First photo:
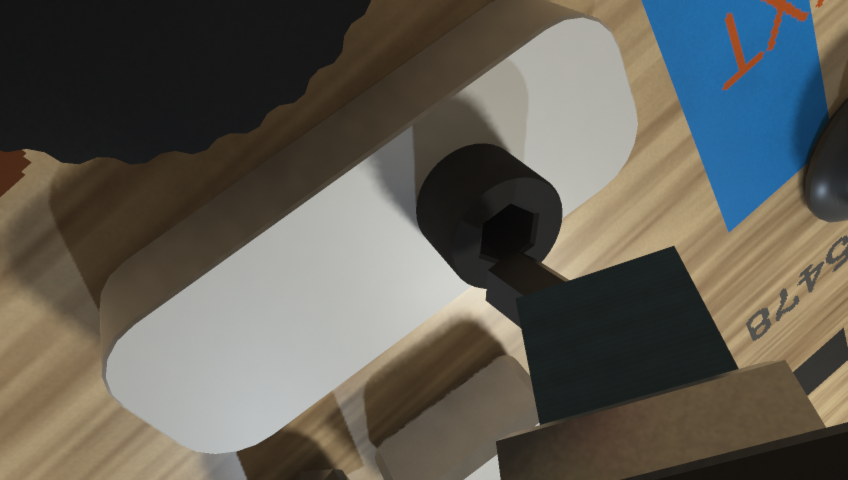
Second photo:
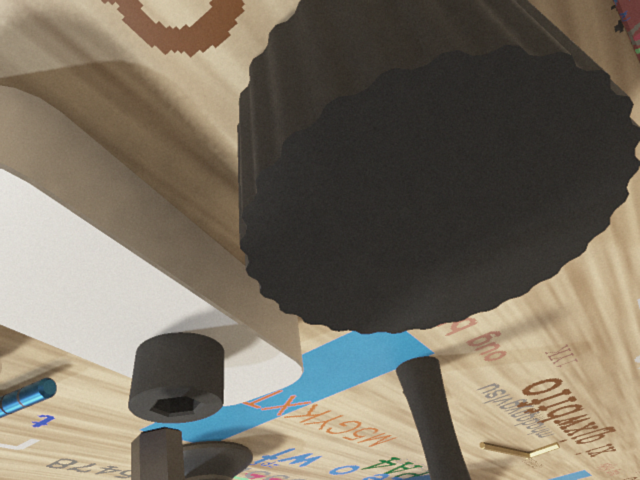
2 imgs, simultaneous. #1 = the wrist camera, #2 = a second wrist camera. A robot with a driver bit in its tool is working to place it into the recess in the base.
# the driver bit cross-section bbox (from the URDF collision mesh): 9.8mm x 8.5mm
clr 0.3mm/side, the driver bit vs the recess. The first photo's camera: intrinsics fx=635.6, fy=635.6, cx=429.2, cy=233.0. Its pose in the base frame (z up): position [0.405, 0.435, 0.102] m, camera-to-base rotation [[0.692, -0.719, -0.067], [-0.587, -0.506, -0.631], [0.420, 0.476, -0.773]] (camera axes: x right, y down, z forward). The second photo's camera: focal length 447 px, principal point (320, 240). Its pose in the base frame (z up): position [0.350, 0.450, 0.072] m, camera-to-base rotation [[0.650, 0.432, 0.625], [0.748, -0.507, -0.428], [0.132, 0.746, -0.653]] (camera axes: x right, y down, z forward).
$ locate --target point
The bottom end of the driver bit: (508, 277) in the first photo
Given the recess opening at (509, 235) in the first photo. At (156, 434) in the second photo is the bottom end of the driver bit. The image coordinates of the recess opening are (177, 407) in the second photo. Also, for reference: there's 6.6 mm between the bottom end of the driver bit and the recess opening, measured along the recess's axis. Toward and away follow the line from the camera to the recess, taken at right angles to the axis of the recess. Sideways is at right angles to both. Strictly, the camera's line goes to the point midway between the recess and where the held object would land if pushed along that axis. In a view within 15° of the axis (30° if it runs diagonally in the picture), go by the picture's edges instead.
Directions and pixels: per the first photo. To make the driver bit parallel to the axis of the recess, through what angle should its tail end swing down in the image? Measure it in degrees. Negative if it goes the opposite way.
8

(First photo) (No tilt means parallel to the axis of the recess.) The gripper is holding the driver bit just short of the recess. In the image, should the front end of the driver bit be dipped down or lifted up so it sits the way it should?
up

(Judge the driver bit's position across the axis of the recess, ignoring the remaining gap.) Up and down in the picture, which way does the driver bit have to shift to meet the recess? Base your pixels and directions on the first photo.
Up

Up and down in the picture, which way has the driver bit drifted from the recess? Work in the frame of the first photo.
Down

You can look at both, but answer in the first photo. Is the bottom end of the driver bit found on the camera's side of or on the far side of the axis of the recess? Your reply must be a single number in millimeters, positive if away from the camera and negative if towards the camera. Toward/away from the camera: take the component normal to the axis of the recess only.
-0.5

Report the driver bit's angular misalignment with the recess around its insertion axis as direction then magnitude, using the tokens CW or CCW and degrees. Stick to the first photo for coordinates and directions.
CW 3

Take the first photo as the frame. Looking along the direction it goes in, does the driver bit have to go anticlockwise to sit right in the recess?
Yes

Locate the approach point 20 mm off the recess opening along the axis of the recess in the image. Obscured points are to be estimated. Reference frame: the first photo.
(588, 308)

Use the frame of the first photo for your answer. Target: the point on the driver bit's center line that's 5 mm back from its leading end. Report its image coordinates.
(529, 292)

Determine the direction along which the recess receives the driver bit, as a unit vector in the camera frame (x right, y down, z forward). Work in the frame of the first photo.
[-0.42, -0.48, 0.77]

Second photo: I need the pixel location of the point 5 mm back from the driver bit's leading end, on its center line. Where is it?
(157, 460)

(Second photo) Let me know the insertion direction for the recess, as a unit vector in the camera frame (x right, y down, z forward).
[-0.13, -0.75, 0.65]

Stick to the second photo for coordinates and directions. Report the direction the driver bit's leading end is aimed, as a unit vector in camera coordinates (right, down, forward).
[-0.25, -0.78, 0.58]

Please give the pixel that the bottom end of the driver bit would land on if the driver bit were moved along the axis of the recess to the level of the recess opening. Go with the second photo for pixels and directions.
(160, 401)

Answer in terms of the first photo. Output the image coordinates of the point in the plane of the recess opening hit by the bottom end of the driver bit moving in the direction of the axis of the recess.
(486, 255)
